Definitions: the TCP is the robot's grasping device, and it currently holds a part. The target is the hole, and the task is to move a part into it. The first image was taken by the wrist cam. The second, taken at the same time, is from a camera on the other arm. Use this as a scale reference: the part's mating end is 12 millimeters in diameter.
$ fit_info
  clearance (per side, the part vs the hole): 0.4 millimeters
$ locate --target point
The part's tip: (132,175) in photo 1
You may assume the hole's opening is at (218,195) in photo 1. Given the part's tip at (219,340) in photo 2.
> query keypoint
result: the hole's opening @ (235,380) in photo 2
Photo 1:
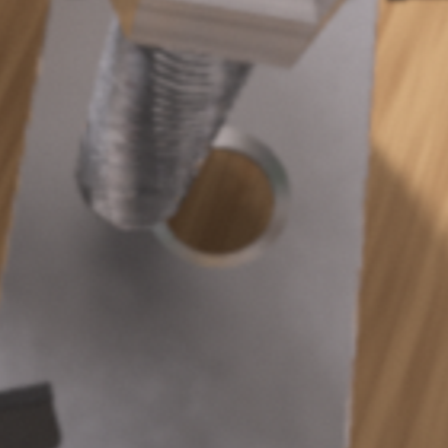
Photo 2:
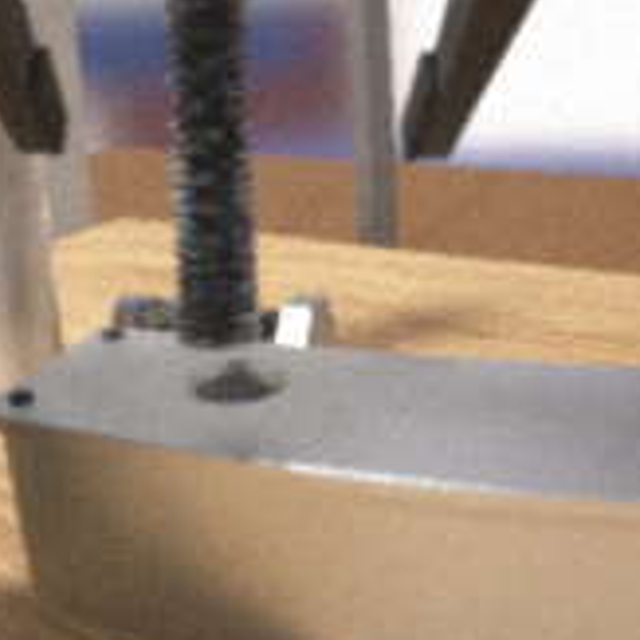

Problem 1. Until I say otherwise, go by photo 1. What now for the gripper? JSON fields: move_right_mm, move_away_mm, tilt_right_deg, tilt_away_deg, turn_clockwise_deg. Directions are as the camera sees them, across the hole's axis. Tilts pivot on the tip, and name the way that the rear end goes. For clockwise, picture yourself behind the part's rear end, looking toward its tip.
{"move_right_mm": 9.2, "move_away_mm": 1.8, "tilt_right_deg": -7, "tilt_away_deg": -1, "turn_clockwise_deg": 0}
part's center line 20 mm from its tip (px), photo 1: (158,106)
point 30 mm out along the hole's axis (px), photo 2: (221,185)
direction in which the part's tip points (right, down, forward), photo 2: [0.04, 1.00, 0.09]
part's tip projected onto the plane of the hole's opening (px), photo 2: (224,408)
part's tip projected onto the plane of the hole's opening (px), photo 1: (132,205)

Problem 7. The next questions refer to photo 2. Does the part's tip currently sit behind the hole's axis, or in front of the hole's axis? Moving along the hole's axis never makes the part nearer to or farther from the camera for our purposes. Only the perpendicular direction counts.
in front

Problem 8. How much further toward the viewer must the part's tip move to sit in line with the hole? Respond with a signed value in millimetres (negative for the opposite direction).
-9.2
